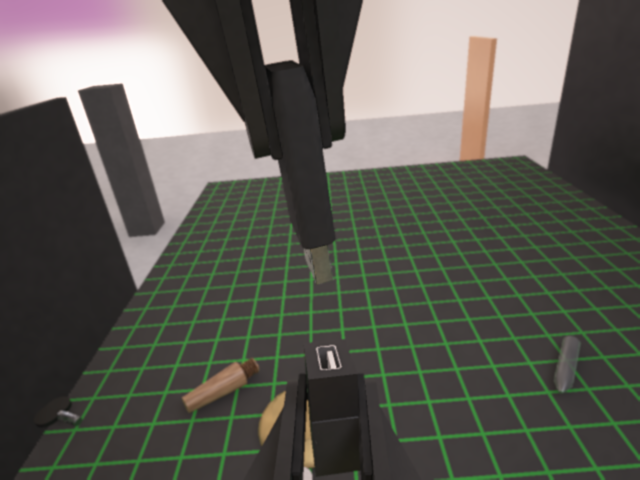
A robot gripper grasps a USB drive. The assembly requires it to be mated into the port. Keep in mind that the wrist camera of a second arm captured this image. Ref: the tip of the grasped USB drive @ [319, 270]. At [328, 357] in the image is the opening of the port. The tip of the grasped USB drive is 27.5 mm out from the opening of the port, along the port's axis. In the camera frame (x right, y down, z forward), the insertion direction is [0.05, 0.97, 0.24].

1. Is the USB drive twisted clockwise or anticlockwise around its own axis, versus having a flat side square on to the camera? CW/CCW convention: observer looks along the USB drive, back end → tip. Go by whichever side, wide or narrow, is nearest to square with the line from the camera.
Anticlockwise
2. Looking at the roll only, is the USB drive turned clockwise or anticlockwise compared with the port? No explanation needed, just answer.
Anticlockwise
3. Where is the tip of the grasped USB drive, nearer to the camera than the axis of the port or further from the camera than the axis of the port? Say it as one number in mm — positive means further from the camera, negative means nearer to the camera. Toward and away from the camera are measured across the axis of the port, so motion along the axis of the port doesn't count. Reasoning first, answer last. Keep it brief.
Tip at [319, 270], port at [328, 357]
Gap along the axis ≈ 27.5 mm
Pushed straight in, it lands at [324, 363]
Its miss has a component of 6.5 px nearer to the camera
Scale that way ≈ 1.81 px/mm
Offset = 6.5 / 1.81 = 3.6 mm
Final answer: -3.6
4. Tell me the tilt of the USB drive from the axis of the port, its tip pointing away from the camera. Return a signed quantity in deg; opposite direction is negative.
+18
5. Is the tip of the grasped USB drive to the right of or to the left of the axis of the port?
Left
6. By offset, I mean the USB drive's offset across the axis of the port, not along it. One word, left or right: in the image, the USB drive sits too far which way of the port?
left
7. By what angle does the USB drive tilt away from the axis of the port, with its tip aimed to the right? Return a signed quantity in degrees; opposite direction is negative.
+5
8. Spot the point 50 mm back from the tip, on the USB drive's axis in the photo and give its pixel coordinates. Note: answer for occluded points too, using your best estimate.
[283, 68]
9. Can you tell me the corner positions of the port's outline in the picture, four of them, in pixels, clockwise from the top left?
[317, 347], [334, 345], [340, 367], [321, 369]
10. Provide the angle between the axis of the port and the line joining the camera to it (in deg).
61°
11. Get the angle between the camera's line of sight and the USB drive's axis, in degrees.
55°
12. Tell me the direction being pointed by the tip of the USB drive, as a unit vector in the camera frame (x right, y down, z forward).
[0.13, 0.84, 0.52]
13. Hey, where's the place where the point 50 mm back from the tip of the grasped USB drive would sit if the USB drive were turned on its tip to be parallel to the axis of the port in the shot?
[306, 66]
